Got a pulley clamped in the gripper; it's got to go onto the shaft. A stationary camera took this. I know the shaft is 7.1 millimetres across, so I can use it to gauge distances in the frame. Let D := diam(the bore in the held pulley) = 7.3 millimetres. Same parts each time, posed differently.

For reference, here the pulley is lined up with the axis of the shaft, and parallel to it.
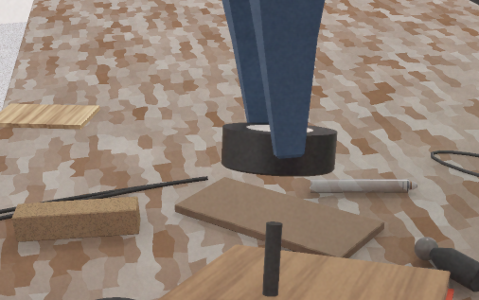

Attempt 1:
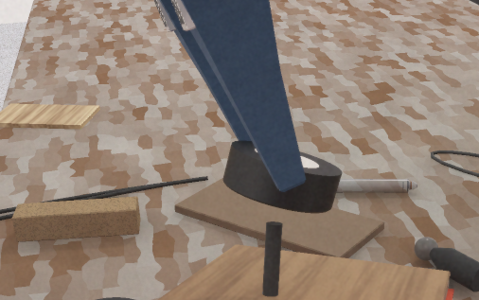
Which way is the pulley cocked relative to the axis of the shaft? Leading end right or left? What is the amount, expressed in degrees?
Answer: Left, 12°
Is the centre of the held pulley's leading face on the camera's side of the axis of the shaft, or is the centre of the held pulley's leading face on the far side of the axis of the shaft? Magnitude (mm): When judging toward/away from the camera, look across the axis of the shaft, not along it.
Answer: Camera's side, 1.7 mm
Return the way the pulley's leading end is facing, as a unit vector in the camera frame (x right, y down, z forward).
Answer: [-0.24, 0.91, 0.33]

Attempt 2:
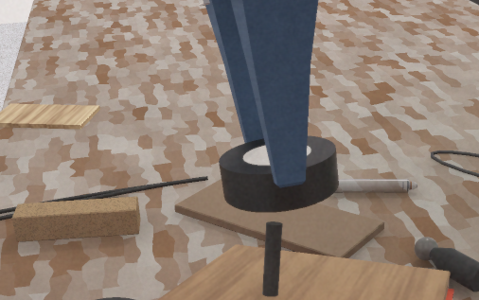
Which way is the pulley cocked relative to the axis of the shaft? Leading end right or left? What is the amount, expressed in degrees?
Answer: Right, 10°
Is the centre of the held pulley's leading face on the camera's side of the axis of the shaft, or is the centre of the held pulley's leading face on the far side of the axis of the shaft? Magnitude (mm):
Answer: Camera's side, 8.2 mm
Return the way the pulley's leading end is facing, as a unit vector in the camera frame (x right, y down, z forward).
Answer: [0.13, 0.89, 0.44]

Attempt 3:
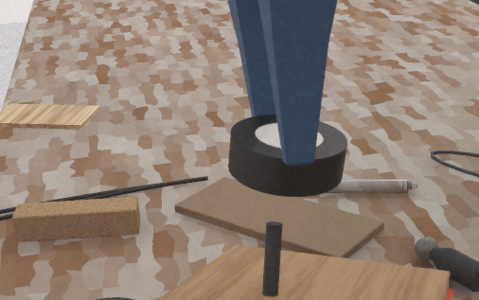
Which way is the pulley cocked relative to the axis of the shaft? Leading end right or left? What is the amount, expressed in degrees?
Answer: Left, 3°
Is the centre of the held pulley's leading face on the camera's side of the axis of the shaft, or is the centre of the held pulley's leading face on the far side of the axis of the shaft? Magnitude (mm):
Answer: Camera's side, 3.7 mm
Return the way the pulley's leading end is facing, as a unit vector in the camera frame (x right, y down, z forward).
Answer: [-0.08, 0.84, 0.53]

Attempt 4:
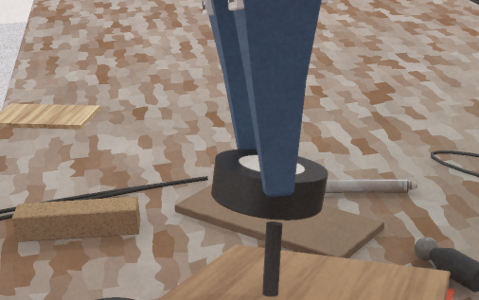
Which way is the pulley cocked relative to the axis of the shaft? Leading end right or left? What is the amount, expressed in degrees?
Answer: Left, 5°
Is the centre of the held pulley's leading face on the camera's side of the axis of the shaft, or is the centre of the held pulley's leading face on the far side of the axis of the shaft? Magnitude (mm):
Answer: Camera's side, 0.3 mm
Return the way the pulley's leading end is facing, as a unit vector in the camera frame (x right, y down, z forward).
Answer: [-0.13, 0.91, 0.39]

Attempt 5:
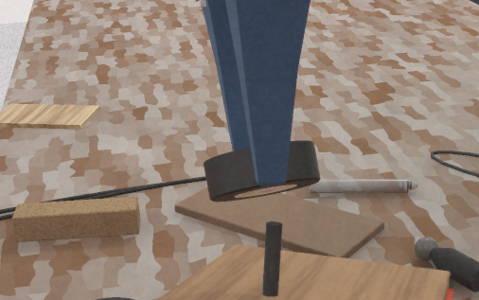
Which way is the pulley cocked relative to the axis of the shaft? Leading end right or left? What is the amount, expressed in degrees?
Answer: Right, 13°
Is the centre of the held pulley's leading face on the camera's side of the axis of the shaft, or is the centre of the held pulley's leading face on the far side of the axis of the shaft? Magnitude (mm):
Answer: Camera's side, 0.8 mm
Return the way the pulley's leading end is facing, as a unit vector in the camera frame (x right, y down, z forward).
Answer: [0.18, 0.98, 0.02]

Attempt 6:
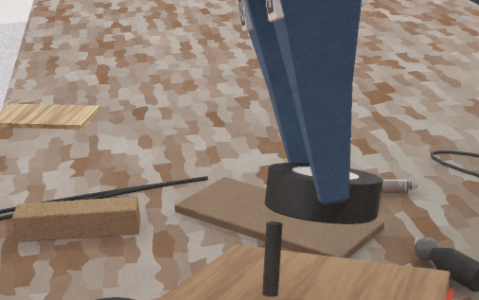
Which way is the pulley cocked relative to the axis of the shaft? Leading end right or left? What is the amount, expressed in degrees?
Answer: Left, 3°
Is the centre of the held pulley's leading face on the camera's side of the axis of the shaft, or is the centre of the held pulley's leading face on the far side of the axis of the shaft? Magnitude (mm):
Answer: Camera's side, 4.2 mm
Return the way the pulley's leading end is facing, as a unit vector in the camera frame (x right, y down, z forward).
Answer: [-0.10, 0.95, 0.29]

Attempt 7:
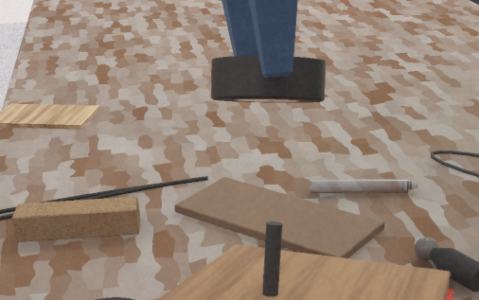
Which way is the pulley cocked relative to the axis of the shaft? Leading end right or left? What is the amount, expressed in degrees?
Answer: Right, 2°
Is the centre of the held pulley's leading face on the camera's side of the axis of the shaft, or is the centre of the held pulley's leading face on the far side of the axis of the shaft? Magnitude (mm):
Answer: Far side, 7.6 mm
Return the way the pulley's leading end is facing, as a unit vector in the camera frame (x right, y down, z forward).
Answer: [-0.02, 0.98, 0.19]
